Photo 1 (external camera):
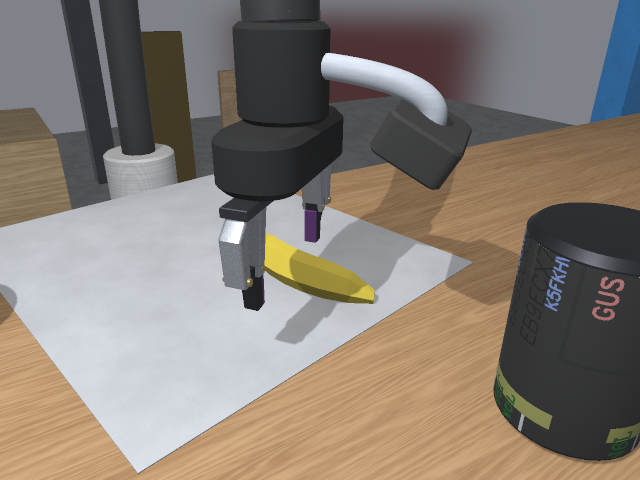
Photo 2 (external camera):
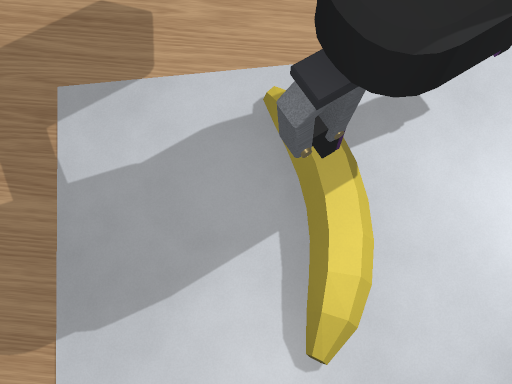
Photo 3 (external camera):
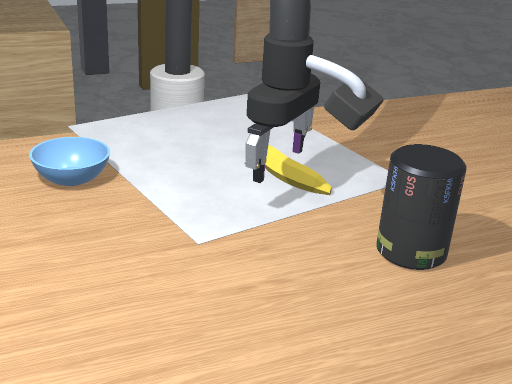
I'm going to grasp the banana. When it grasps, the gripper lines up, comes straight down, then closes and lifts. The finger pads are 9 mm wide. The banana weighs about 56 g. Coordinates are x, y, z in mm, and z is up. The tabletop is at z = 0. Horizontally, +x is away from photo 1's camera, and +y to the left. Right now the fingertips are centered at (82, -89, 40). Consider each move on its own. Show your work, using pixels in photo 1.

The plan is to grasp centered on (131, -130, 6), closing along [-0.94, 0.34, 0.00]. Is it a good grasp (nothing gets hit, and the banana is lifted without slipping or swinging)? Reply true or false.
Open fingertips: (324, 305) and (358, 253)
Their height above the table: 6 mm
Way in: clear.
The fingers overlap it by 18 mm from their tips.
Width at the pads: 27 mm
Once gripped, the pads press on it about 10° from head-on.
Weight: about 56 g
Center of mass: (295, 265), 41 mm horizontally from the middle of where it's gripped
The pads can hold that.
Answer: true

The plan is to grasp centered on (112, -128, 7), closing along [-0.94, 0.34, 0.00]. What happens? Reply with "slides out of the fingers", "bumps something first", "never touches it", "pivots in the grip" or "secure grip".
Open fingertips: (321, 319) and (357, 262)
Their height above the table: 7 mm
Way in: clear.
The fingers overlap it by 16 mm from their tips.
Width at the pads: 25 mm
Once gripped, the pads press on it about 10° from head-on.
Weight: about 56 g
Center of mass: (295, 265), 45 mm horizontally from the middle of where it's gripped
The pads can hold that.
Answer: secure grip

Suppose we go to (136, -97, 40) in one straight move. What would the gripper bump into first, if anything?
Path of the gripper's tip: (286, 268) to (301, 234)
Height above the table: 40 mm to 40 mm
Nothing is in the way.
Answer: Nothing

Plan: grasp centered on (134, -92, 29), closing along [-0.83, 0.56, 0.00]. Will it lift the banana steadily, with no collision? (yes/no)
Open fingertips: (259, 271) and (326, 229)
Their height above the table: 29 mm
Way in: clear.
Between the pads: nothing. They close 4 mm short of it.
Answer: no

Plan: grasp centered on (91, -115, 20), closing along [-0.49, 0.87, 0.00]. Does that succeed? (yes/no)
Open fingertips: (268, 304) and (375, 273)
Their height above the table: 20 mm
Way in: clear.
The fingers overlap it by 1 mm from their tips.
They meet a corner or a slope.
That's too steep for friction to hold.
Answer: no

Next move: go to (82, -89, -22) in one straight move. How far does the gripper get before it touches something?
Path of the gripper's tip: (286, 268) to (288, 343)
Height above the table: 40 mm to -22 mm
After 15 mm, a finger hits the banana at (305, 258).
Answer: About 15 mm

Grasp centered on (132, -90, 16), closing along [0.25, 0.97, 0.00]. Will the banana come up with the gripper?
Open fingertips: (241, 258) and (347, 272)
Their height above the table: 16 mm
Way in: a finger hits the banana at (346, 269).
Answer: No

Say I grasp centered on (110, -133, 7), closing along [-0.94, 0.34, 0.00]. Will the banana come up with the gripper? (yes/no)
Open fingertips: (329, 321) and (363, 264)
Their height above the table: 7 mm
Way in: clear.
The fingers overlap it by 15 mm from their tips.
Width at the pads: 24 mm
Once gripped, the pads press on it about 10° from head-on.
Weight: about 56 g
Center of mass: (295, 265), 52 mm horizontally from the middle of where it's gripped
The pads can hold that.
Answer: yes
